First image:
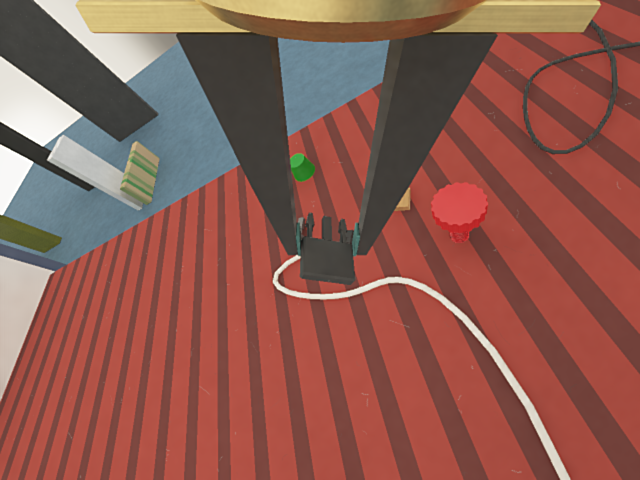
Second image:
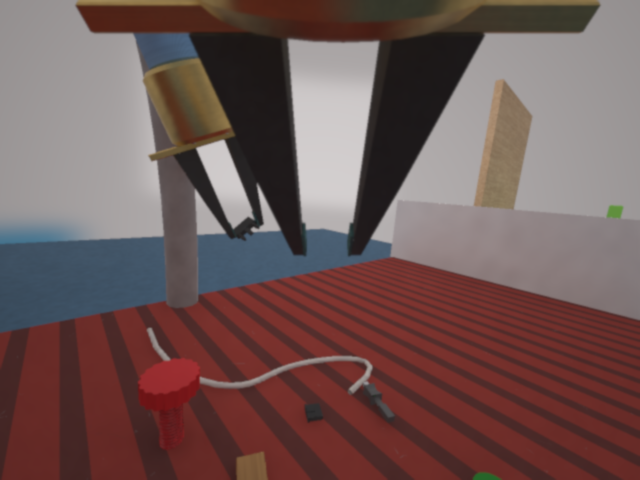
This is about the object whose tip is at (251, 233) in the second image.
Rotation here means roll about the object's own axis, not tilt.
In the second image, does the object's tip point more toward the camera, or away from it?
toward
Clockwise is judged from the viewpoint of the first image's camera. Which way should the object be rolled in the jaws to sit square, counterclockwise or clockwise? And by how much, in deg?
counterclockwise, 17°
